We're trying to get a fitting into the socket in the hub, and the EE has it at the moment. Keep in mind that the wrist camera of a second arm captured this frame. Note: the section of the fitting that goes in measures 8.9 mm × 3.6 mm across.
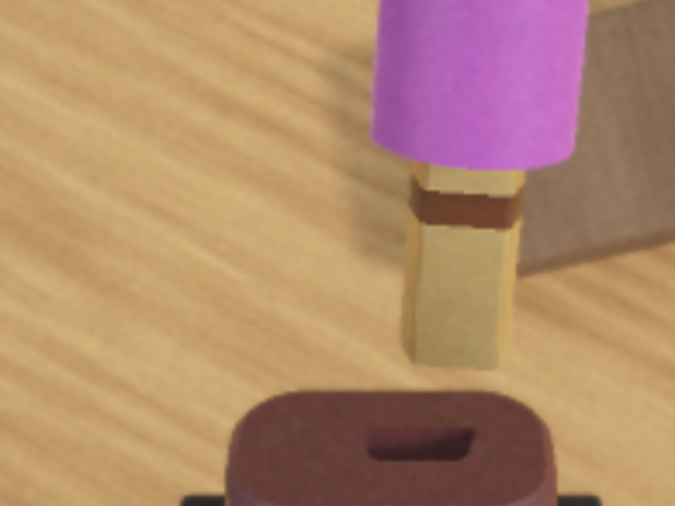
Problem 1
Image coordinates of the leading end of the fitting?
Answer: (453, 357)
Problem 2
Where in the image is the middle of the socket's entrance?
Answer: (417, 443)
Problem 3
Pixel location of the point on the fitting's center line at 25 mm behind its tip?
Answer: (478, 62)
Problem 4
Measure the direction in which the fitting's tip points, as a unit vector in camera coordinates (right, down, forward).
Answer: [-0.06, 0.96, 0.29]
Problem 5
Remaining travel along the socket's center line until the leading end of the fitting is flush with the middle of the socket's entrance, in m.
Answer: 0.0078 m
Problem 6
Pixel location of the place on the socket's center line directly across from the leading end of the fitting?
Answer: (418, 360)
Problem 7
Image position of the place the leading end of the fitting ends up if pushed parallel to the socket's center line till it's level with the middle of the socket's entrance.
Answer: (452, 440)
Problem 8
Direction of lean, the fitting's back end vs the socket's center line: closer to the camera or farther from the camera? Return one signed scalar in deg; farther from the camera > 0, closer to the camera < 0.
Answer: 3.5
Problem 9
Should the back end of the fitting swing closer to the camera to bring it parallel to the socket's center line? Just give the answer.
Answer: yes
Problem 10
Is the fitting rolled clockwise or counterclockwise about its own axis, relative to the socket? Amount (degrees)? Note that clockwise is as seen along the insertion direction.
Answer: clockwise, 2.1°
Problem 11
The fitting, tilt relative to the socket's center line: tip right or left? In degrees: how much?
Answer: left, 3.6°
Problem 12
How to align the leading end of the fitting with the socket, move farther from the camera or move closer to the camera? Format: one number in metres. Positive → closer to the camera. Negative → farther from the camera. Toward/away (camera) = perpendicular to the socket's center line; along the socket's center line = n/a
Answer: 0.0005
